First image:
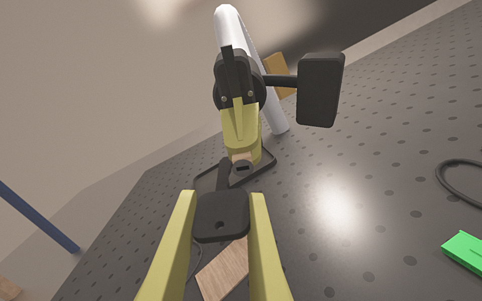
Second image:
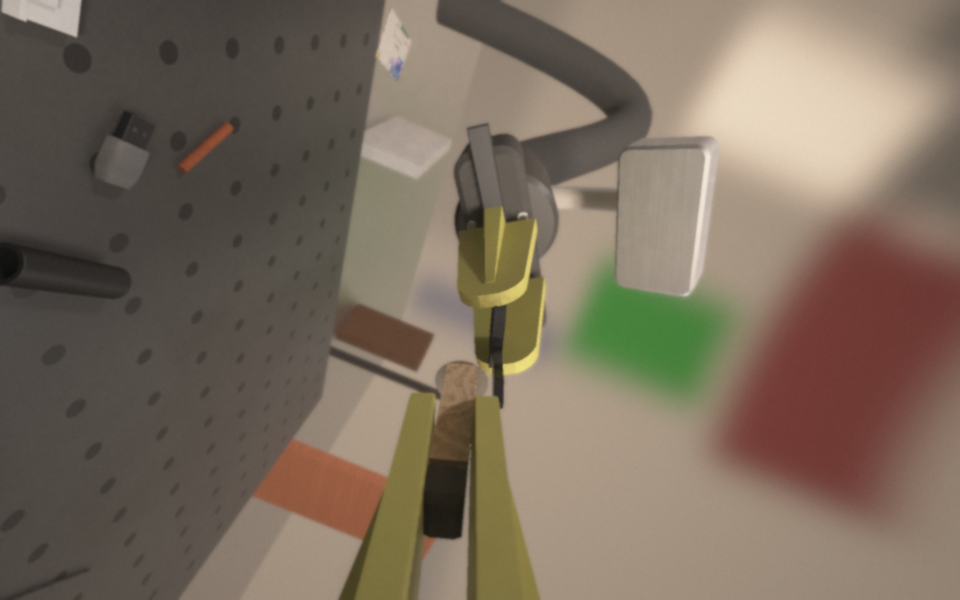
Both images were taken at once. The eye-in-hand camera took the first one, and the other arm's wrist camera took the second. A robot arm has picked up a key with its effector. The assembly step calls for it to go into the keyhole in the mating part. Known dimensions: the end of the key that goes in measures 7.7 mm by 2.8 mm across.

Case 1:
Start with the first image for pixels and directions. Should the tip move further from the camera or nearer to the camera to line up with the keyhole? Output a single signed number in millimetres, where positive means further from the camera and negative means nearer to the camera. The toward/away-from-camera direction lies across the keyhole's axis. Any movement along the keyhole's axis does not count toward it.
8.0
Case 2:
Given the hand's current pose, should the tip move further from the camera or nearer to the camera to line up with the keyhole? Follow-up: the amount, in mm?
8.0 mm further
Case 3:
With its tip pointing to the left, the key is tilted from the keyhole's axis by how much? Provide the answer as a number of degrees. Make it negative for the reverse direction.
-0.7
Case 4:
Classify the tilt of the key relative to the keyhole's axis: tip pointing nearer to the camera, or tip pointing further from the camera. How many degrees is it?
1.7° nearer
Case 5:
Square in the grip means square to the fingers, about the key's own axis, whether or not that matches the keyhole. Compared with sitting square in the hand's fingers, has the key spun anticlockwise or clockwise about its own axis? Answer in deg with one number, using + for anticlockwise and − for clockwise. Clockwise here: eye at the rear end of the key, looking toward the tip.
15.9
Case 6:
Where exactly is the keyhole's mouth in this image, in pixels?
[242, 168]
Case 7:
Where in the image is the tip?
[226, 158]
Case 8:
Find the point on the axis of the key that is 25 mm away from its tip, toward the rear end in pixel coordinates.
[224, 188]
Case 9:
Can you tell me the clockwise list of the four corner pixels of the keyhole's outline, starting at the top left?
[235, 167], [248, 165], [249, 169], [236, 171]
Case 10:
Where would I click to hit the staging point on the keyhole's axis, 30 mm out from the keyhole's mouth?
[244, 205]
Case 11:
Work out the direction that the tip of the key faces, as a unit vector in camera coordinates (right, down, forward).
[0.00, -0.56, 0.83]
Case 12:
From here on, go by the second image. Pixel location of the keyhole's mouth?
[461, 382]
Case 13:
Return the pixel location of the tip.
[498, 405]
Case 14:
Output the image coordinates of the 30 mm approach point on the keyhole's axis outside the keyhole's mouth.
[470, 319]
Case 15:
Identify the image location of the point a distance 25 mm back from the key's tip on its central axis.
[497, 350]
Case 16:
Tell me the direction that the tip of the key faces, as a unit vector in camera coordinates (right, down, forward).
[-0.03, 0.47, -0.88]
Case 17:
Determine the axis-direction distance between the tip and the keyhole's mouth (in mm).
1.2
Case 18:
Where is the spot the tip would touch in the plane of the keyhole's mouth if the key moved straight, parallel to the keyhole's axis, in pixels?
[498, 408]
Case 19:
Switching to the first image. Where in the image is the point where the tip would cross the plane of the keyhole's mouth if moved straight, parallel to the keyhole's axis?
[226, 157]
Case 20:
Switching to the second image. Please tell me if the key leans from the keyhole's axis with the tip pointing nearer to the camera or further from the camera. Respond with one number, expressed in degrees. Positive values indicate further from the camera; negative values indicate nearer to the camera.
-1.0
